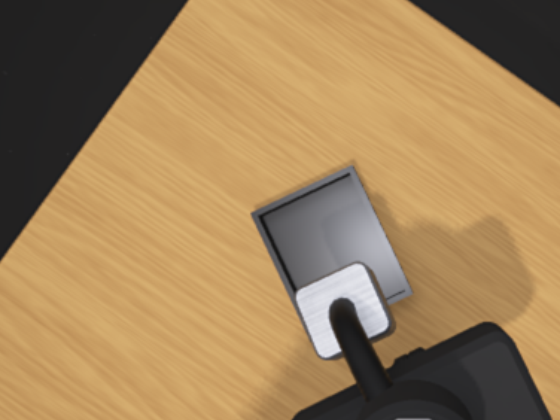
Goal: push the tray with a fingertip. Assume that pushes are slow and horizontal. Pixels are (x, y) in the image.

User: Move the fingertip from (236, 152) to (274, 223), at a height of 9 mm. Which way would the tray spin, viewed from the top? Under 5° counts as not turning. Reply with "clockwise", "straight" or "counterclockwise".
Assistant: counterclockwise
